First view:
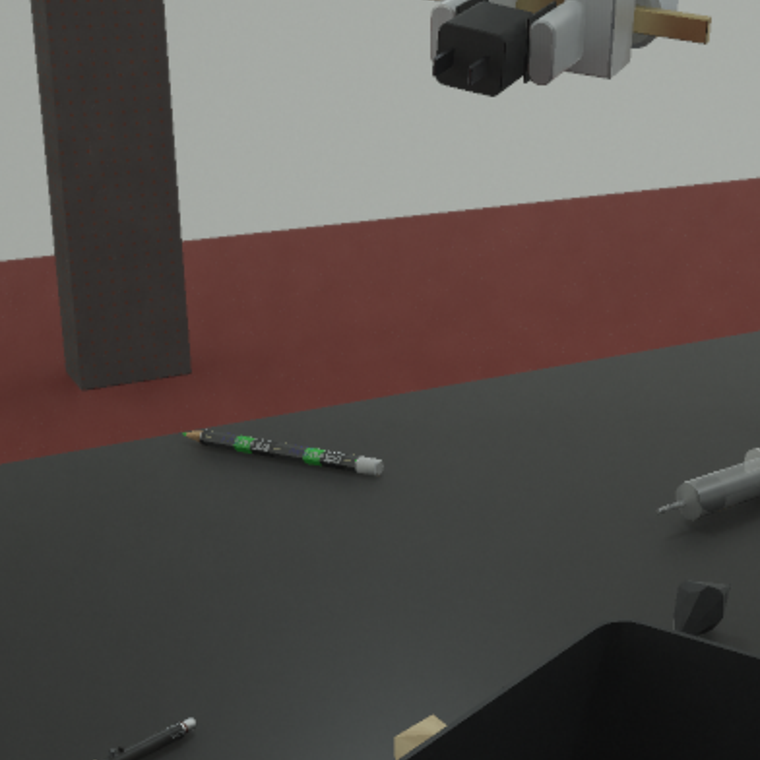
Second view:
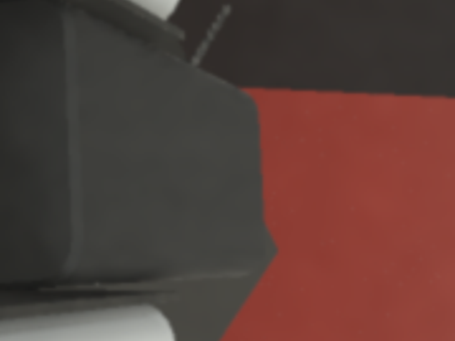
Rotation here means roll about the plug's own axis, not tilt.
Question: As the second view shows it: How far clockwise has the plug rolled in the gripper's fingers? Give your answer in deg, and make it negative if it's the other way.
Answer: -4

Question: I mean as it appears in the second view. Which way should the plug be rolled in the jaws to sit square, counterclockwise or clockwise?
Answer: clockwise

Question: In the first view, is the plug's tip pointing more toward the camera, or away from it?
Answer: toward

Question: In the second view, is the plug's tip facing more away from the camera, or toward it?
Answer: away
